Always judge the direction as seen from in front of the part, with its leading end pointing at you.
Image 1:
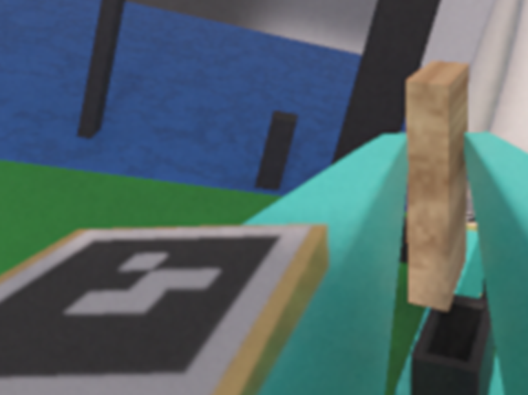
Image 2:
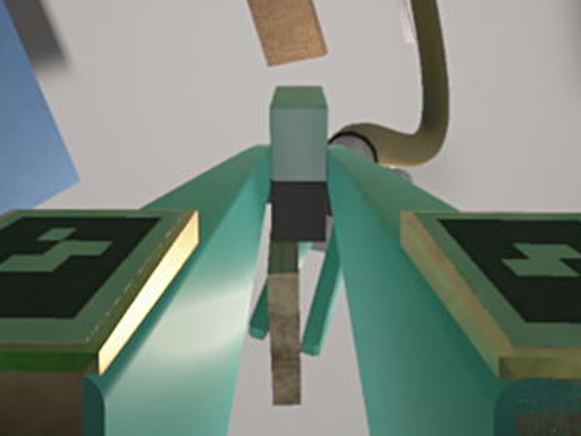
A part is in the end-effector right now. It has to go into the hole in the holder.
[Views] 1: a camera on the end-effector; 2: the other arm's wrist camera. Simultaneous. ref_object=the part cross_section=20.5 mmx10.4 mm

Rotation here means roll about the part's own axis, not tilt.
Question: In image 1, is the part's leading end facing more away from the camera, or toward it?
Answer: away

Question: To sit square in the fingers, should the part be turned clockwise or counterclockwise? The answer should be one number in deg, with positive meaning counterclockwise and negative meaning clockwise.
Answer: -17.3
